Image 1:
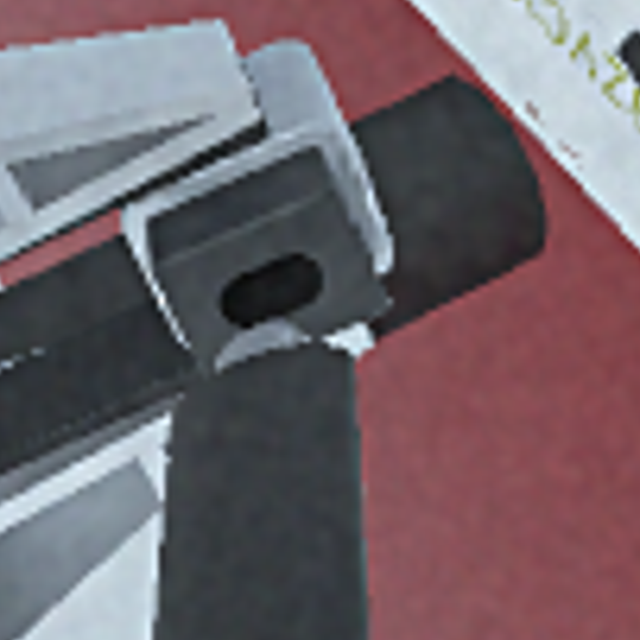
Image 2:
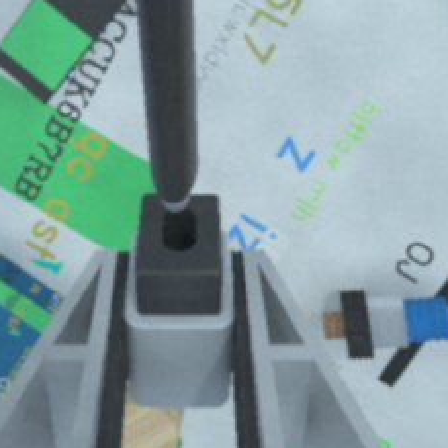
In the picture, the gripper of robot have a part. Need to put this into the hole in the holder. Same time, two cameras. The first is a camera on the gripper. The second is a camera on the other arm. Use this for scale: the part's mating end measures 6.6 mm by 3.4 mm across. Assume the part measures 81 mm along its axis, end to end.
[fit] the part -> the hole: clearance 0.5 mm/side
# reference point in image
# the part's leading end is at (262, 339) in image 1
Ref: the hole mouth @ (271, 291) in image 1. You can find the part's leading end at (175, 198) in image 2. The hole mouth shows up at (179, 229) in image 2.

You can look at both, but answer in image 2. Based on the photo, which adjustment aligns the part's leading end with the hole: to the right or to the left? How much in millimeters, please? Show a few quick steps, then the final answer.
Tip at (175, 198), hole at (179, 229)
Gap along the axis ≈ 6.3 mm
Pushed straight in, it lands at (176, 236)
Its miss has a component of 3.3 px to the left
Scale that way ≈ 7.96 px/mm
Offset = 3.3 / 7.96 = 0.4 mm
=> 0.4 mm right

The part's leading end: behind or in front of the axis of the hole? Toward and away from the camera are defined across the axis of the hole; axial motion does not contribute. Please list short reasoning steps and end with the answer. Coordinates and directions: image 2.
Image 2: tip at (175, 198), hole at (179, 229)
Image 1: tip at (262, 339), hole at (271, 291)
Let g be the gap along the axis, d the offset away from image 2's camera, and s the offset to the right in image 2
s ≈ -0.4 mm
In image 2 it looks 3.5 mm out along the axis: 0.7 g + 0.71 d = 3.5
In image 1 it looks -1.3 mm across the axis (right is positive): 0.97 d + 0.22 s = -1.3
Solving: g = 6.3 mm, d = -1.2 mm
=> in front

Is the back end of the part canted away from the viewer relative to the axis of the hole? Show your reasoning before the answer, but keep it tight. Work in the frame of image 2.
If it were straight, the part would be seen about 47° from end-on
It's seen about 40° from end-on
Its back end leans 47 - 40 = 7° toward the viewer, so its tip points away from the viewer
=> no

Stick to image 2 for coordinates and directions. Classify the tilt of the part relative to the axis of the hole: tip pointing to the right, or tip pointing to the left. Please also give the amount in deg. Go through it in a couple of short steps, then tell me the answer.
Tip at (175, 198)
20 mm back along its center line: (168, 70)
If it were straight, that would be at (174, 57)
The difference has a component of 5.8 px to the left
At about 9.45 px/mm, that's 5.8 / 9.45 = 0.6 mm
Its back end leans asin(0.6 / 20) = 2° that way, so its tip points to the right
=> 2° right
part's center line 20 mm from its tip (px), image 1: (260, 517)
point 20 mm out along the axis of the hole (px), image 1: (309, 448)
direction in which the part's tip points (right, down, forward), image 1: [0.02, -0.41, 0.91]
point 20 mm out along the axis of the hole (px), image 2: (178, 99)
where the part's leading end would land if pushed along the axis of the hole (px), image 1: (252, 294)

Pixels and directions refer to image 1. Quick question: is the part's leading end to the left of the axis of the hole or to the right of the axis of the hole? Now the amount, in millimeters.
1.3 mm left

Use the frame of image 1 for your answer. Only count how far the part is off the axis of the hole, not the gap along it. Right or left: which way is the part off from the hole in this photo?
It's off to the left.
